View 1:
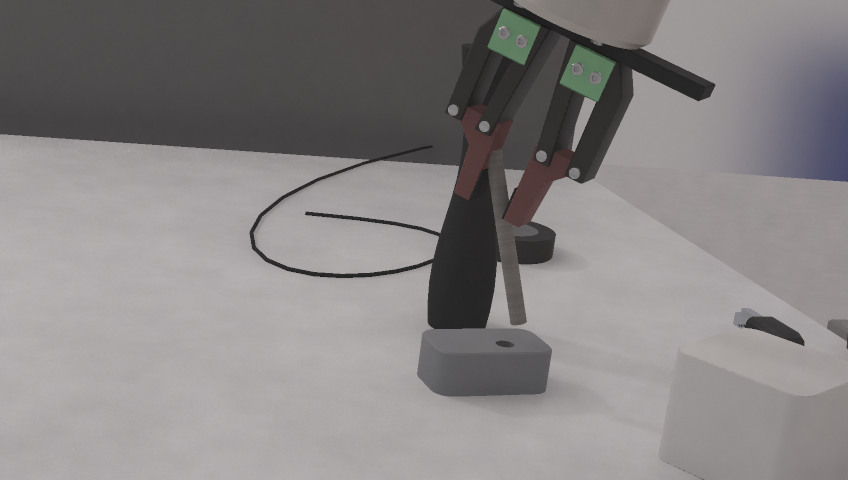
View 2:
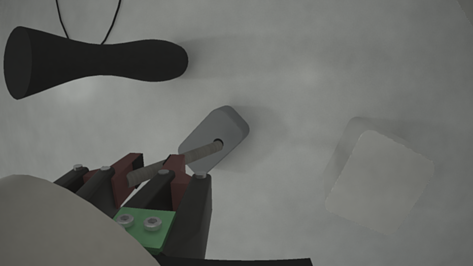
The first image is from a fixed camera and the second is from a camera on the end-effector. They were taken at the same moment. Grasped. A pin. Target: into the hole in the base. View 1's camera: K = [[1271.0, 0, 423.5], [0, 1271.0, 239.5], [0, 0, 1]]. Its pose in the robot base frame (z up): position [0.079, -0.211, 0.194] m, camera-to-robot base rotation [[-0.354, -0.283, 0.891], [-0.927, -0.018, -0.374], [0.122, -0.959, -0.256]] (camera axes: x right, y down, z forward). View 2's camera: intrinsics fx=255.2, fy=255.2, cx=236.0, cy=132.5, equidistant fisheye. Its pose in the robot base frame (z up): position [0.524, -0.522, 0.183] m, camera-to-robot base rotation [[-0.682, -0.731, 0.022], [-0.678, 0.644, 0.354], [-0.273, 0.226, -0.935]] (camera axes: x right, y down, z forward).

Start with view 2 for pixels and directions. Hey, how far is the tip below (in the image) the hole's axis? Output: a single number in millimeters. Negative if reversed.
-1.7

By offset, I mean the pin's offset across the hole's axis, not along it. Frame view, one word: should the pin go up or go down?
down

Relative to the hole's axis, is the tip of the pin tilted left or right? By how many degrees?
17° right

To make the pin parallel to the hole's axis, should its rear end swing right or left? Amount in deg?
17° right
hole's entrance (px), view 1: (505, 344)
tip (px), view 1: (518, 323)
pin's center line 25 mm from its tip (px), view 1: (510, 265)
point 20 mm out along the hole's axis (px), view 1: (511, 299)
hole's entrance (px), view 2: (218, 143)
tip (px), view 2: (219, 145)
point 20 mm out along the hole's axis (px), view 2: (207, 152)
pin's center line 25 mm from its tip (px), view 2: (193, 155)
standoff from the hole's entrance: 9.7 mm
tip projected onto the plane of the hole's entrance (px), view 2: (223, 141)
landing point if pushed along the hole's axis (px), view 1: (515, 345)
